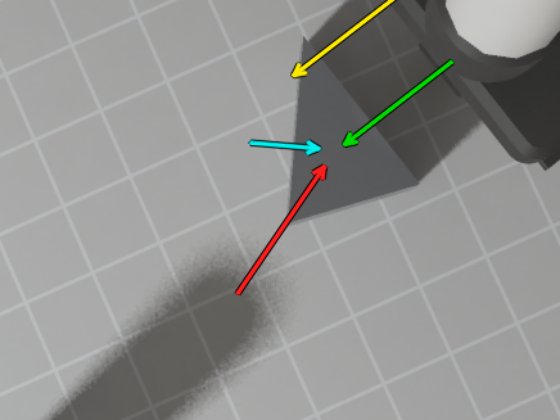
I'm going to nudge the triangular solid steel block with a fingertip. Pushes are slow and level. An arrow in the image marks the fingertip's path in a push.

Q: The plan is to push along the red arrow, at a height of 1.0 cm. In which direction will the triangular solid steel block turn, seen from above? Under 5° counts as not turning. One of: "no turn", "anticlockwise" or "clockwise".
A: no turn
